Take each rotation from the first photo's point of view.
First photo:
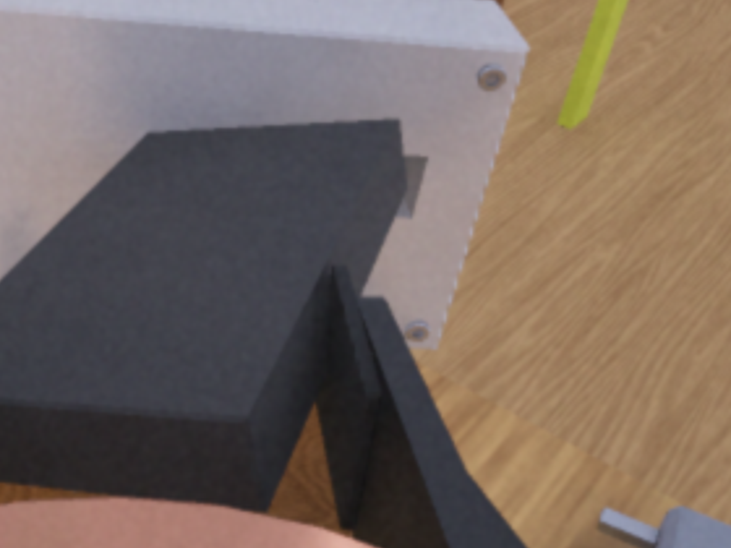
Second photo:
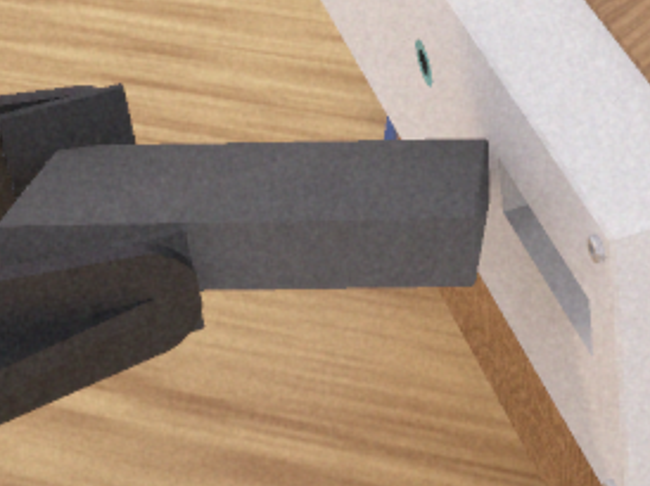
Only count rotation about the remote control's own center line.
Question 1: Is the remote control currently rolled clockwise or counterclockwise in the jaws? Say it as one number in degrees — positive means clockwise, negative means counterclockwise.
-14
